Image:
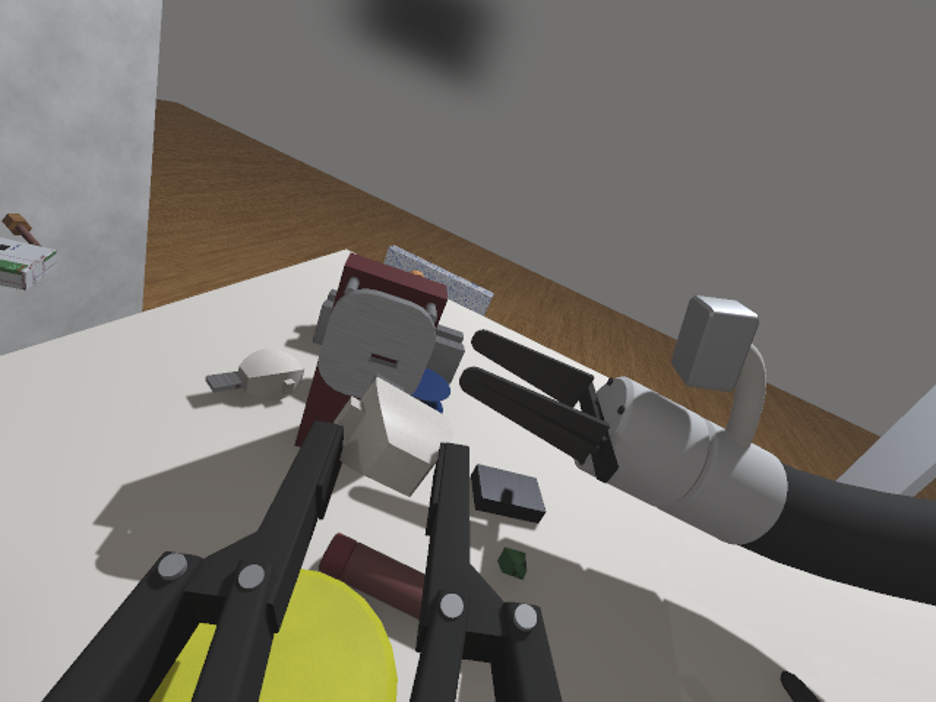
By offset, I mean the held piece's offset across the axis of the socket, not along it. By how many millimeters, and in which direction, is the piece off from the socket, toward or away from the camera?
21.0 mm toward the camera
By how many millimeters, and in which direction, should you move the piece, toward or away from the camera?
21.0 mm away from the camera
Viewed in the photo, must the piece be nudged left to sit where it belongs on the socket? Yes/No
Yes
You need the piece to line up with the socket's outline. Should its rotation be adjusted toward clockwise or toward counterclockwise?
It should be adjusted toward counterclockwise.
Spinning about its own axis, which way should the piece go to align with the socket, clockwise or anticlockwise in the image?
It should go anticlockwise.
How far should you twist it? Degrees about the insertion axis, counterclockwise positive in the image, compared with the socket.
+16
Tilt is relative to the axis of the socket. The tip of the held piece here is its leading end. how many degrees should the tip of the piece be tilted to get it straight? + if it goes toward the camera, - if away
+11°
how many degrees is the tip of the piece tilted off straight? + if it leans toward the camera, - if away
-11°
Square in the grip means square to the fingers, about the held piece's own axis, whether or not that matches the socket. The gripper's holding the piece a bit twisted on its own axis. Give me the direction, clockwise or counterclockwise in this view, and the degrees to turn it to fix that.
Counterclockwise, 26°
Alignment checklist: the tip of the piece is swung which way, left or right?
left
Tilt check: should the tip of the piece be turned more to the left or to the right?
right
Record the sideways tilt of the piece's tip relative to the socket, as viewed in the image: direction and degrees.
Left, 6°
